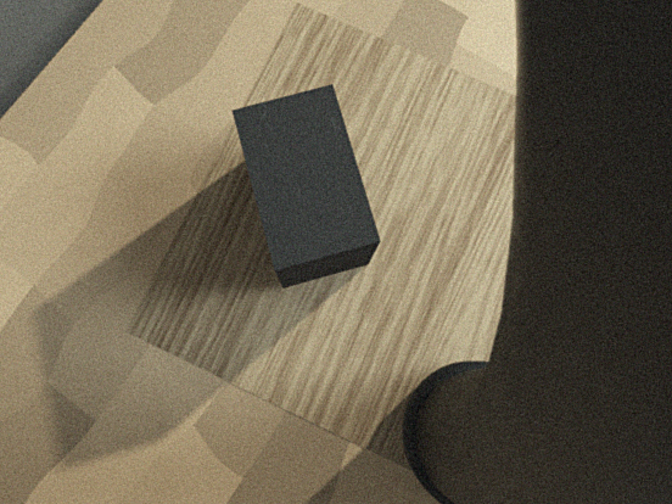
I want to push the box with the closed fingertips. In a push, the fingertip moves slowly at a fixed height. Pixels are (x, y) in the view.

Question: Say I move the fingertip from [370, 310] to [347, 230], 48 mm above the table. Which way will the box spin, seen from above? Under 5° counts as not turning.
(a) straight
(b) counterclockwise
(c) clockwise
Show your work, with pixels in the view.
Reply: In the view, it goes mostly up.
The center of mass is at [306, 194].
The push's line passes right of the center of mass.
Pushing up, right of the center of mass, turns it counterclockwise.
Answer: b
